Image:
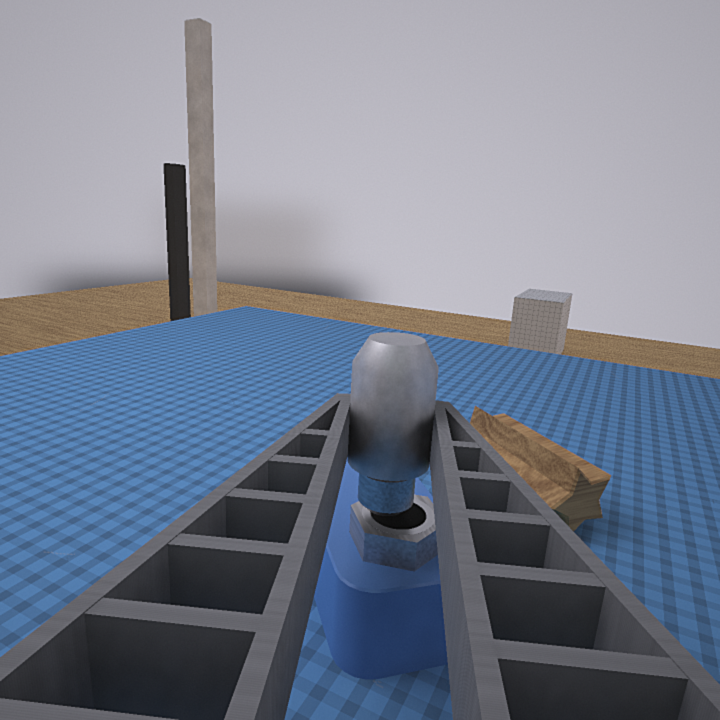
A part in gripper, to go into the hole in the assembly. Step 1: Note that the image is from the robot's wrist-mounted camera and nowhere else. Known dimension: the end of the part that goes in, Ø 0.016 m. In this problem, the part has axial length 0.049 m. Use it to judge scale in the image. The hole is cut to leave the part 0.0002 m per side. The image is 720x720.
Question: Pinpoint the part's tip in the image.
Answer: [385, 505]
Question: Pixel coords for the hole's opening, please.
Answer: [398, 513]
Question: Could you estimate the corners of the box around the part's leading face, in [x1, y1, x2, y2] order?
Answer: [365, 495, 404, 516]
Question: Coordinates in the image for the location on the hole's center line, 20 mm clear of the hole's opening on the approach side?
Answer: [403, 450]
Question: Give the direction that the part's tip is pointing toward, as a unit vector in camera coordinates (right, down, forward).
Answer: [-0.05, 0.96, 0.27]
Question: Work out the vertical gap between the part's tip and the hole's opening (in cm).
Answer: 0.28 cm
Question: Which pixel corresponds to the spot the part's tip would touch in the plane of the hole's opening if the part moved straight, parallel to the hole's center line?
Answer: [384, 513]
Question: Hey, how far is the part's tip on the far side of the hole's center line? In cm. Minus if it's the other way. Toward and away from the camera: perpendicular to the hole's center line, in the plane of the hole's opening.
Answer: -0.10
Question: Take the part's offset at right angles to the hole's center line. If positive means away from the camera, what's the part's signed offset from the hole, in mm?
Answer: -1.0 mm
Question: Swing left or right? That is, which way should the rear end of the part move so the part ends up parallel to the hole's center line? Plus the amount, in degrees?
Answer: 0°
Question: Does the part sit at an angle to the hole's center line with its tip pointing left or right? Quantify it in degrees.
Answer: 0°
